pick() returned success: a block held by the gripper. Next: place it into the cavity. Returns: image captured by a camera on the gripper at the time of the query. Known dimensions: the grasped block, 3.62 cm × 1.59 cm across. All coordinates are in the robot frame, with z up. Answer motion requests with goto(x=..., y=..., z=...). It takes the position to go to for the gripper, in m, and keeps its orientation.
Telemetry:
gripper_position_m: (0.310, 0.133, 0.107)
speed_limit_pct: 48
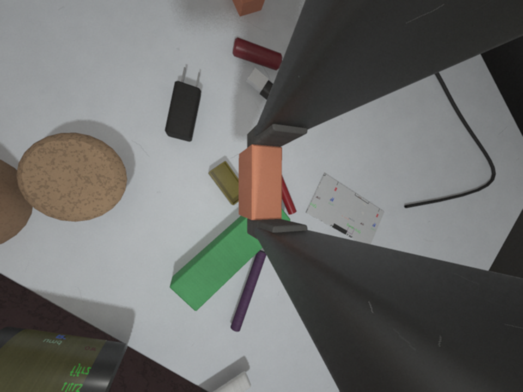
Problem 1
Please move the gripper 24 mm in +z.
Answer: goto(x=0.310, y=0.133, z=0.131)
